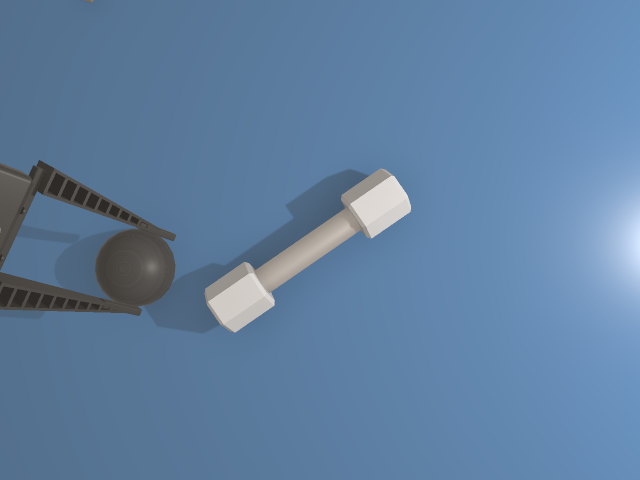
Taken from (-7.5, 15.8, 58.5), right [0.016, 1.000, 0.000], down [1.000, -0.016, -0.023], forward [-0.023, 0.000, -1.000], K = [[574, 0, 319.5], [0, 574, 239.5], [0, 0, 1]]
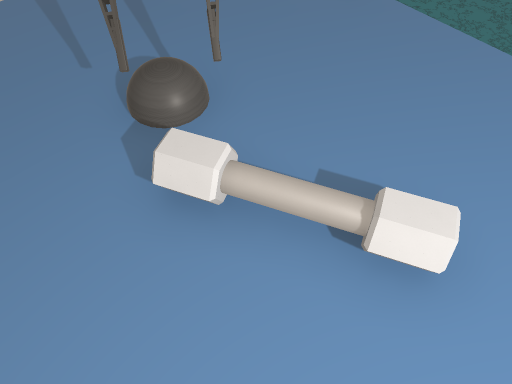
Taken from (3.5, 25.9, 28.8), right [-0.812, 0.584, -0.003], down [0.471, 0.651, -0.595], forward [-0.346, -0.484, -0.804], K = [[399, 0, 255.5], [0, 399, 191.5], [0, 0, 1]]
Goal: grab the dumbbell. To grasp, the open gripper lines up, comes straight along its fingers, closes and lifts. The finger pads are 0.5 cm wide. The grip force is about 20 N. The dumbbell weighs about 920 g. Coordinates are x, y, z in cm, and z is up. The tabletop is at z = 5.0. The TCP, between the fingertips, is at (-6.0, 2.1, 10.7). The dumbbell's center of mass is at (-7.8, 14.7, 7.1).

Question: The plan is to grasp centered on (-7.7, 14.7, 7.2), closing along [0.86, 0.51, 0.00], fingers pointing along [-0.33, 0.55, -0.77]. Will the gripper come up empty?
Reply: No
